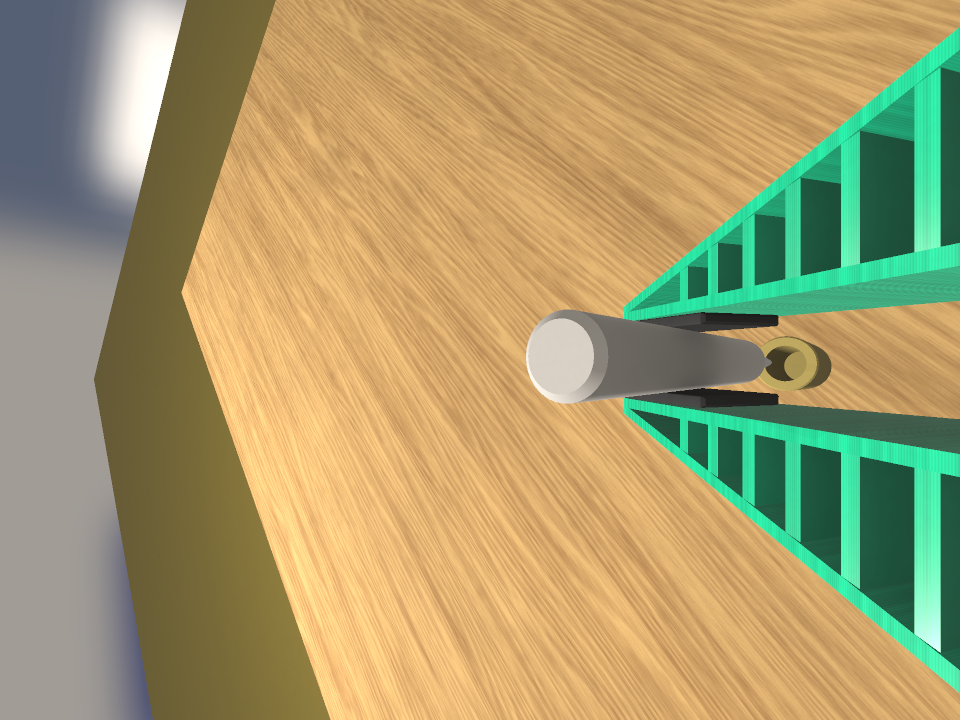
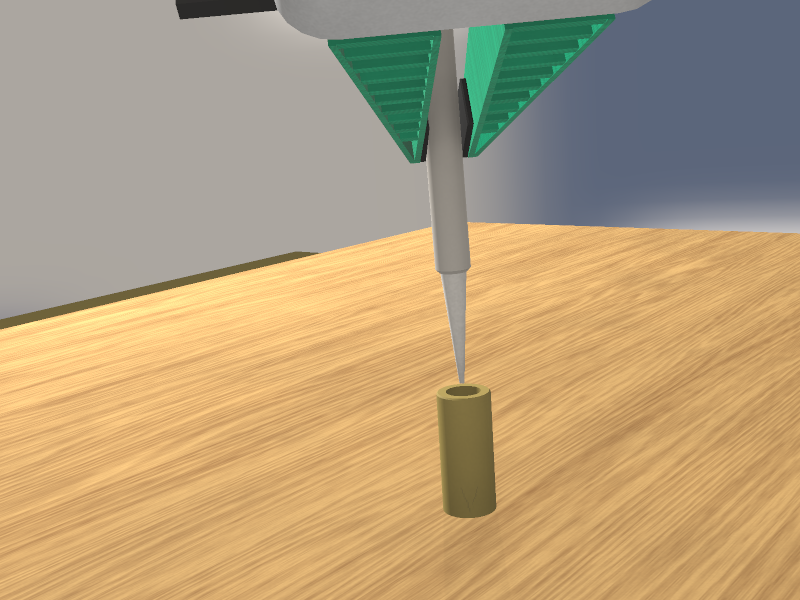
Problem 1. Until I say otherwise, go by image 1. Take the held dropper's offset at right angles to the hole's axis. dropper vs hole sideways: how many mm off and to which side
3.6 mm, left

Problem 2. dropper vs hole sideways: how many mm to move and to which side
3.6 mm, right
